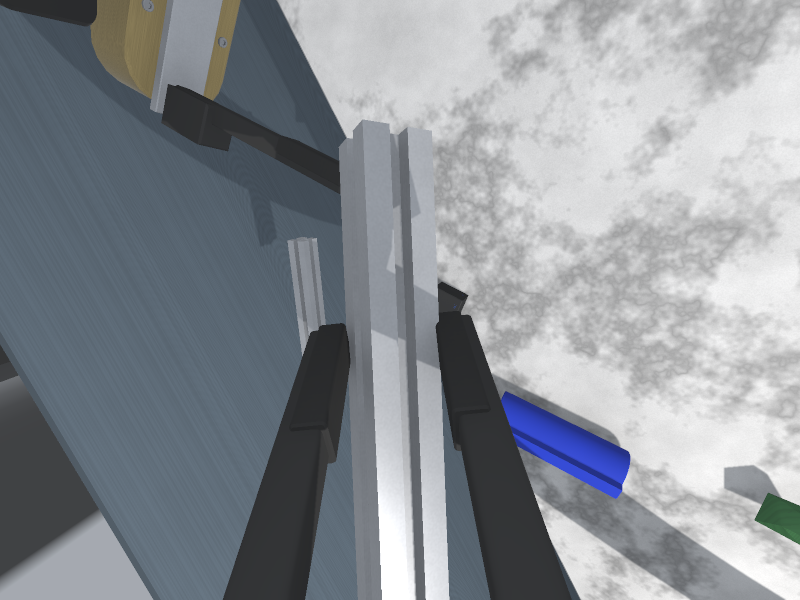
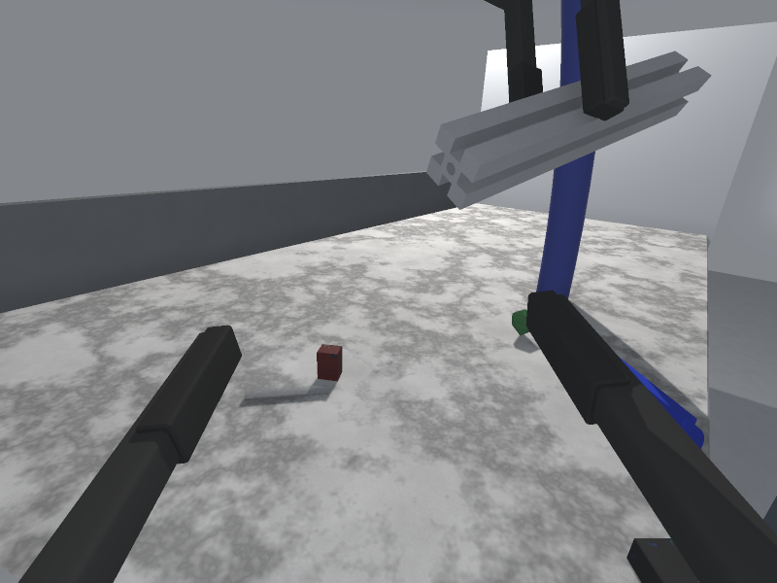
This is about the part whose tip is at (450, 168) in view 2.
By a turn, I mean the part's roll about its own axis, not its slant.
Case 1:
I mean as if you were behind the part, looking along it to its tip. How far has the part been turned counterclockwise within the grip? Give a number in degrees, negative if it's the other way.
-28
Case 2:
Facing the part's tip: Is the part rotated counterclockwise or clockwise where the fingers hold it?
counterclockwise
